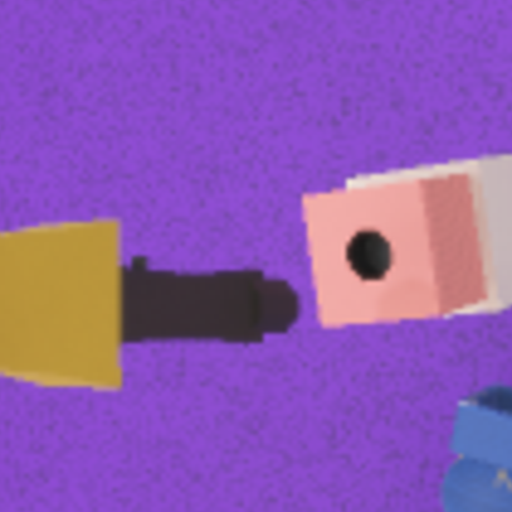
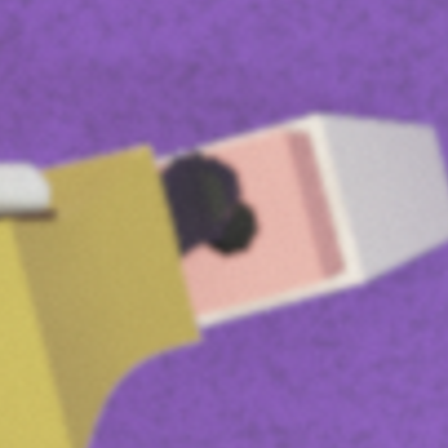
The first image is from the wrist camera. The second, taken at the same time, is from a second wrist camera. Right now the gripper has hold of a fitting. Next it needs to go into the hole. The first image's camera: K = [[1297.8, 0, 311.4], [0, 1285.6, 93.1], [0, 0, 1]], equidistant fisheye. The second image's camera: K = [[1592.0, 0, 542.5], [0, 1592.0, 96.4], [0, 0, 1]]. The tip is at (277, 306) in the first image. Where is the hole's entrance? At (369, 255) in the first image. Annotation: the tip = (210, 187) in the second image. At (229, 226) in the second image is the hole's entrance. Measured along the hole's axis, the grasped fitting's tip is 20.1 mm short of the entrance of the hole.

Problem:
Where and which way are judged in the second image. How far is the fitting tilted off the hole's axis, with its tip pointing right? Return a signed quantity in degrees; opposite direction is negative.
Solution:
-2.3
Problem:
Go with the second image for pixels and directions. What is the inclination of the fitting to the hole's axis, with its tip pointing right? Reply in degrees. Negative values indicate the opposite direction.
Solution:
-2.3
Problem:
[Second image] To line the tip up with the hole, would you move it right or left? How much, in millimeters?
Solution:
left, 3 mm
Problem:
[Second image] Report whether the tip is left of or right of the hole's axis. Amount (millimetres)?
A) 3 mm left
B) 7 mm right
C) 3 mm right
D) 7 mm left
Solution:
C
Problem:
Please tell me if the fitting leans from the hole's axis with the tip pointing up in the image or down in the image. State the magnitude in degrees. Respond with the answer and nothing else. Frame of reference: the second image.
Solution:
up, 8.0°
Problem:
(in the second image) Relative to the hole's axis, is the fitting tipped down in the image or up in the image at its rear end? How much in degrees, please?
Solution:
down, 8.0°
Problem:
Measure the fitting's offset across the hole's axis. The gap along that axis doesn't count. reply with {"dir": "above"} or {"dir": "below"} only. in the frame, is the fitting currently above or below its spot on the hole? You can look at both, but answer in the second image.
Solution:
{"dir": "above"}
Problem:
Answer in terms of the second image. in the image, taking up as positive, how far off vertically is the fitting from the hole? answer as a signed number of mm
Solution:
+6 mm
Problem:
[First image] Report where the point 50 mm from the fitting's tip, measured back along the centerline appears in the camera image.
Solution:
(19, 303)
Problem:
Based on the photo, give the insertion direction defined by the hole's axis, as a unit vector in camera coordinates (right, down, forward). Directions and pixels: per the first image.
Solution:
[0.53, -0.01, 0.85]
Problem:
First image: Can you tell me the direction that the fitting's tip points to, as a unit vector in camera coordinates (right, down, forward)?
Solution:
[0.54, 0.14, 0.83]
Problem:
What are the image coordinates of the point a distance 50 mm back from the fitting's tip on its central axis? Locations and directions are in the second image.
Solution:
(83, 280)
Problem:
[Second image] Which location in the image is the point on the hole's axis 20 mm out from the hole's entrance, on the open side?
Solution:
(186, 234)
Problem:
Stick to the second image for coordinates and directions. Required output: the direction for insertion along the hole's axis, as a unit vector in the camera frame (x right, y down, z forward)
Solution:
[0.06, 0.03, 1.00]
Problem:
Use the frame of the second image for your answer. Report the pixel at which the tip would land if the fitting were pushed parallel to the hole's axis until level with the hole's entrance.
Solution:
(250, 184)
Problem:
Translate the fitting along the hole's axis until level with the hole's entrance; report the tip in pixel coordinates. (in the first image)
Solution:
(349, 287)
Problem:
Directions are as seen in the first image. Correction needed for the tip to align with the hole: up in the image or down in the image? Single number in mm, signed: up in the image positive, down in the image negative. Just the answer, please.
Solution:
+4
